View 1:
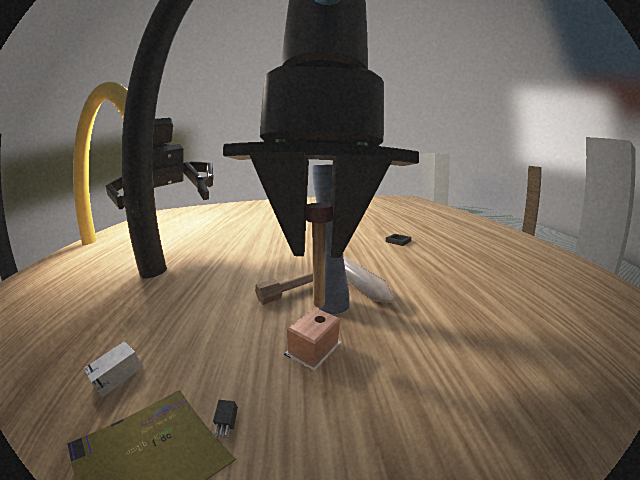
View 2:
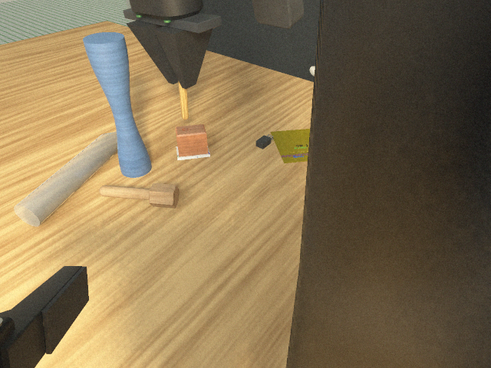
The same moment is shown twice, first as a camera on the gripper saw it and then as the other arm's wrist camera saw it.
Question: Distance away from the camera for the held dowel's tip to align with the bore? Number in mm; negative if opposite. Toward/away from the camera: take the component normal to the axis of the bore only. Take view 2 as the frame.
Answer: 0.5
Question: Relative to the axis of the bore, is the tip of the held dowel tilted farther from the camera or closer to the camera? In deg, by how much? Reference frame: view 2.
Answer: farther, 1 degree
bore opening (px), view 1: [320, 319]
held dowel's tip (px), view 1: [319, 306]
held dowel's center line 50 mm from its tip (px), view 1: [318, 220]
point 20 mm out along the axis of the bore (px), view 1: [321, 291]
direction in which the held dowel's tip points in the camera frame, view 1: [0.00, 0.94, 0.35]
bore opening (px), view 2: [185, 129]
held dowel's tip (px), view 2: [185, 119]
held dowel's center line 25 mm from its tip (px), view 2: [183, 91]
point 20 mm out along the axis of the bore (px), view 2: [182, 108]
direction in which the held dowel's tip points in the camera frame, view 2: [-0.03, 0.80, 0.60]
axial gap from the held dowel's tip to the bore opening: 9.9 mm
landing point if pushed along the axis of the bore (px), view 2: [186, 129]
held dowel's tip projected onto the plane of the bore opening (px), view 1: [318, 319]
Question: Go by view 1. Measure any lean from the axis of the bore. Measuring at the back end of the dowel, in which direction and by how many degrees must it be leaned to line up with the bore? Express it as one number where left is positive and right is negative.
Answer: -2°
